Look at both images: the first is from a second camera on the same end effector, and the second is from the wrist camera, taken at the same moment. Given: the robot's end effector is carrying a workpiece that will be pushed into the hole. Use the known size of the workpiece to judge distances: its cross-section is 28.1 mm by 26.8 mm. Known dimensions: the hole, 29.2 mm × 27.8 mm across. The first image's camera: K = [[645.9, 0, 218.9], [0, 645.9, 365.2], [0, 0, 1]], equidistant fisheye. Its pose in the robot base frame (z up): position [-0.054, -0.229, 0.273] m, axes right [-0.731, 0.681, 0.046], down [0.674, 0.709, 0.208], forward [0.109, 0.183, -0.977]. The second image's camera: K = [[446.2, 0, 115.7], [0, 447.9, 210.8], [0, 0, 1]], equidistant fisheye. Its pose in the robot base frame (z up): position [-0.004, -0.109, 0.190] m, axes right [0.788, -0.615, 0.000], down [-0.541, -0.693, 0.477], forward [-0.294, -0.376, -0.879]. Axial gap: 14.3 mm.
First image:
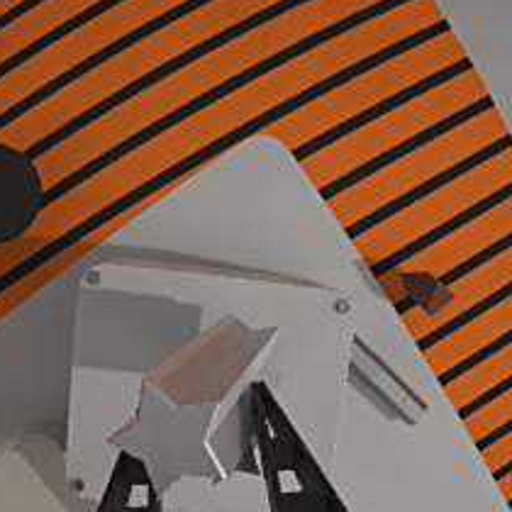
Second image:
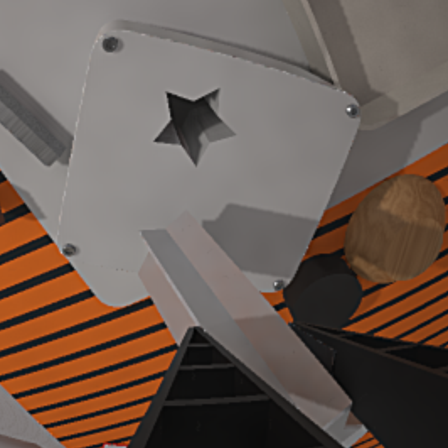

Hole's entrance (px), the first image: (231, 450)
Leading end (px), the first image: (247, 352)
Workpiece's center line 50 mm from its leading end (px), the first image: (211, 394)
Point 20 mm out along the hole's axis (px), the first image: (235, 469)
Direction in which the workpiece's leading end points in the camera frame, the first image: [0.23, -0.24, 0.94]
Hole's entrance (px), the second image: (194, 125)
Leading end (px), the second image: (170, 246)
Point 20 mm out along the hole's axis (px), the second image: (205, 145)
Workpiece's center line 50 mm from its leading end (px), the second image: (240, 343)
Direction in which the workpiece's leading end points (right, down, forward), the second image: [-0.28, -0.45, 0.85]
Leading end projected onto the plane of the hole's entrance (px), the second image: (166, 225)
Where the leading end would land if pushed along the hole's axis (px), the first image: (244, 345)
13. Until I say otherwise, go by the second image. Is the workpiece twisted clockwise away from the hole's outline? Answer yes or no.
No
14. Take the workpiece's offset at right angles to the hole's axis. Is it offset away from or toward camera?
Away
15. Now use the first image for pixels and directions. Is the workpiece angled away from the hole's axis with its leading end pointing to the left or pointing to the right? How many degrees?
Right, 16 deg
